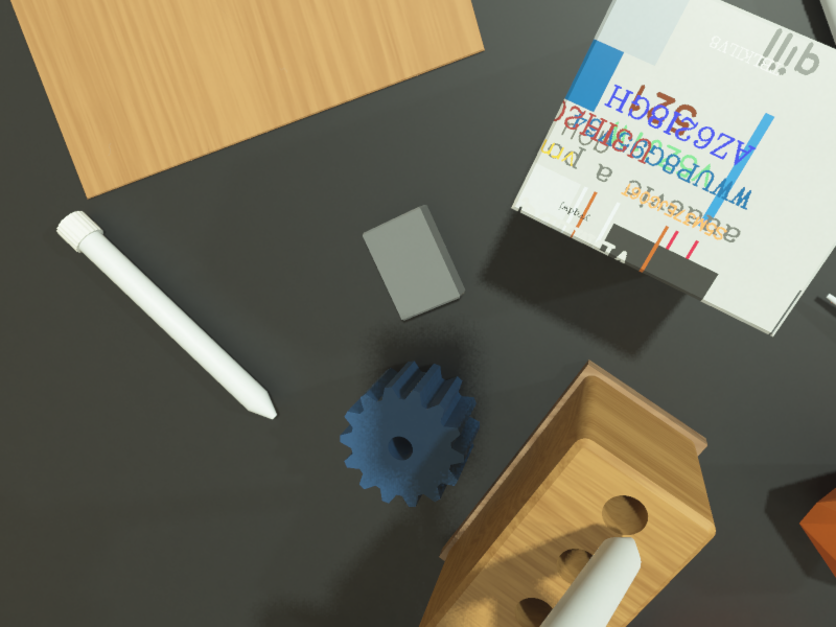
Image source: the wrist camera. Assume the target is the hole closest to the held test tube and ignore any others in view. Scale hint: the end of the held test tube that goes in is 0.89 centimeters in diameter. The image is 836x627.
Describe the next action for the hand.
Swing the held test tube's rear end 16° right and 7° away from the camera, pivoting on its tip. Move the held test tube 1.0 mm left and 1.4 mm towards the camera. Then guide it straight in.
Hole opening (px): (624, 515)
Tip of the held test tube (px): (630, 541)
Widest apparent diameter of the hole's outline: 47 px
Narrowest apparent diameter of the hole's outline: 39 px
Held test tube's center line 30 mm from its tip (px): (584, 609)
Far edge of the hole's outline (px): (625, 535)
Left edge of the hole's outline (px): (601, 514)
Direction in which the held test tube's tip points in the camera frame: [0.54, -0.14, 0.83]

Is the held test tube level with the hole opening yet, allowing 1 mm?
No
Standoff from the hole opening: 8.5 mm
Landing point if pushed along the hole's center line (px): (629, 521)
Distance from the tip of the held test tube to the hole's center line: 1.8 mm
